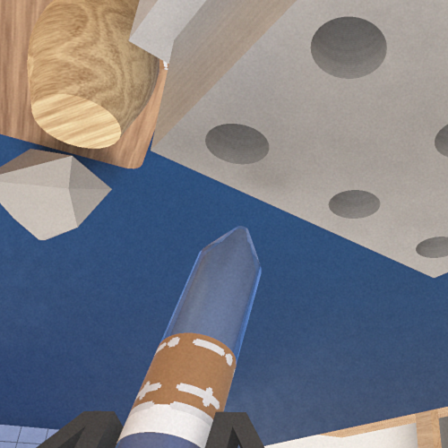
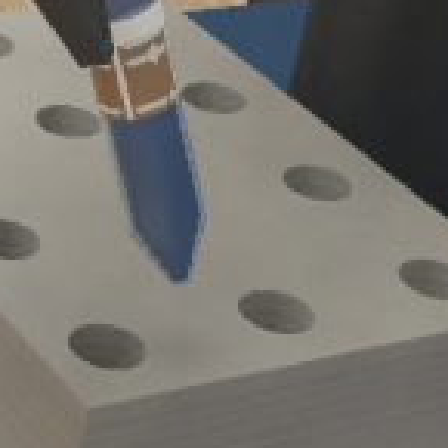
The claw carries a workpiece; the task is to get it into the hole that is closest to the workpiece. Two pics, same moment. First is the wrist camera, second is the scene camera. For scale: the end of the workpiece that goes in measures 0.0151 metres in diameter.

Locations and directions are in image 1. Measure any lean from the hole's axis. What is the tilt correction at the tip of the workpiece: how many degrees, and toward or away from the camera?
20° toward the camera
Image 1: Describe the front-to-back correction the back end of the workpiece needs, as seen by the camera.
Leaning away from the camera
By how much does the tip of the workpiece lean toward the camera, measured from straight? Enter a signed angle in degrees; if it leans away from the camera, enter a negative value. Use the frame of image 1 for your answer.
-20°
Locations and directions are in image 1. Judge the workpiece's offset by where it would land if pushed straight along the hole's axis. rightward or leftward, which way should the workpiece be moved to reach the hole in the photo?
leftward
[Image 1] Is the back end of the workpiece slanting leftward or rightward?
It slants leftward.
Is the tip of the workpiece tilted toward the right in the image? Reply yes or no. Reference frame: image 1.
yes
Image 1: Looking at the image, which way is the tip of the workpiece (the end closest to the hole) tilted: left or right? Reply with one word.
right
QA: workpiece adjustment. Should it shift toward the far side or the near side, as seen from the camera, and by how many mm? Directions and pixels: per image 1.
Near side, 10.6 mm
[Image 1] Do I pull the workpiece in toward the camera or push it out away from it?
Pull it in toward the camera, 10.6 mm.
